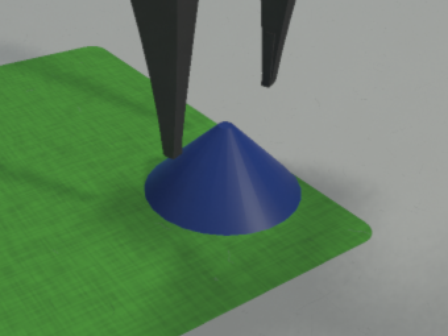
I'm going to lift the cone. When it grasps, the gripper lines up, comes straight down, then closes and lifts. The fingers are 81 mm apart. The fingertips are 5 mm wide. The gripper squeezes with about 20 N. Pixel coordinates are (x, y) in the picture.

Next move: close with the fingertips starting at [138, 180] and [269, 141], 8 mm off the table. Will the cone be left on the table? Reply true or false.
true
